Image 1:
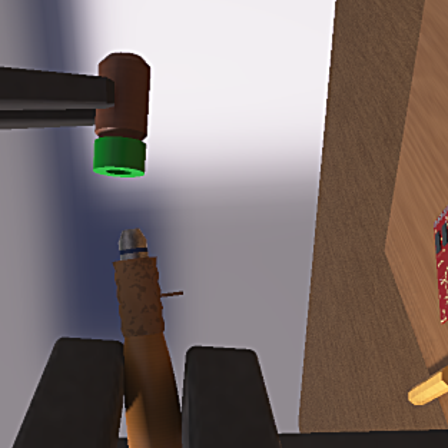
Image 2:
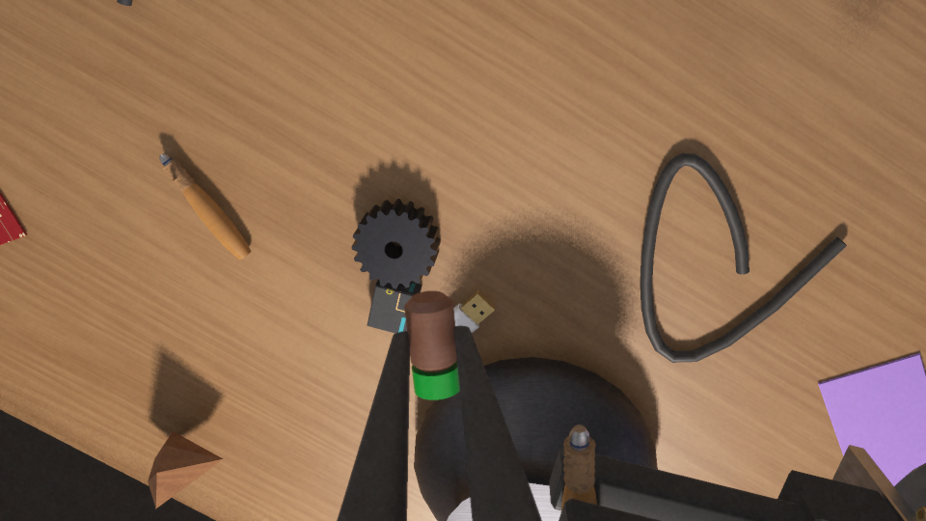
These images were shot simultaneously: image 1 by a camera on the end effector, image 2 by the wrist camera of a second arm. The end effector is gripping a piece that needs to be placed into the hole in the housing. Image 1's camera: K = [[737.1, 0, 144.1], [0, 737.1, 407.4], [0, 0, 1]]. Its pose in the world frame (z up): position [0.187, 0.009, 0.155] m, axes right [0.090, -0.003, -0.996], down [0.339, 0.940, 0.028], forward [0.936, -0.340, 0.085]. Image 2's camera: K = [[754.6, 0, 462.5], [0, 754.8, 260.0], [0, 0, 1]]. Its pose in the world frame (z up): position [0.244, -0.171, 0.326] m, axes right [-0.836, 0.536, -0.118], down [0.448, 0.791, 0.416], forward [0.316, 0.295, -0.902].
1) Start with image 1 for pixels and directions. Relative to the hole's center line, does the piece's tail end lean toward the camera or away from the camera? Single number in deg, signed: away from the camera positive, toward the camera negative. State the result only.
+0.7
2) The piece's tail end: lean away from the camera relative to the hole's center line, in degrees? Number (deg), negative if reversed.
+0.7
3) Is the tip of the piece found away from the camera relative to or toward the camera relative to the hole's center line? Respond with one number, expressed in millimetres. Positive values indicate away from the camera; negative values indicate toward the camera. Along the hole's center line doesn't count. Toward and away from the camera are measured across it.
-34
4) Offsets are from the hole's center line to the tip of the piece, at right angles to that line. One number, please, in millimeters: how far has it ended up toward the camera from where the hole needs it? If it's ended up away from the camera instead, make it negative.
+34 mm
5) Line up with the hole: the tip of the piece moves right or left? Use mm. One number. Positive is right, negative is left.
-3
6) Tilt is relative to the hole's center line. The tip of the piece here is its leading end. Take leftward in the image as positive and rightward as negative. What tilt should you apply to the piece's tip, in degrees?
-10.6°
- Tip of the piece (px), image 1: (131, 229)
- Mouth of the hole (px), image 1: (118, 172)
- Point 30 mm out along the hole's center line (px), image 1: (110, 308)
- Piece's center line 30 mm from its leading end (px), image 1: (151, 395)
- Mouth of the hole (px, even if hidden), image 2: (437, 388)
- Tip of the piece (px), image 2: (579, 428)
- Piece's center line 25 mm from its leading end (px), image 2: (579, 499)
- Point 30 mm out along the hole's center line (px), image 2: (449, 492)
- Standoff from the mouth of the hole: 16 mm
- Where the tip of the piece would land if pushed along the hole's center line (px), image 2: (576, 372)
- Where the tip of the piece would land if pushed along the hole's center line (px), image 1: (136, 137)
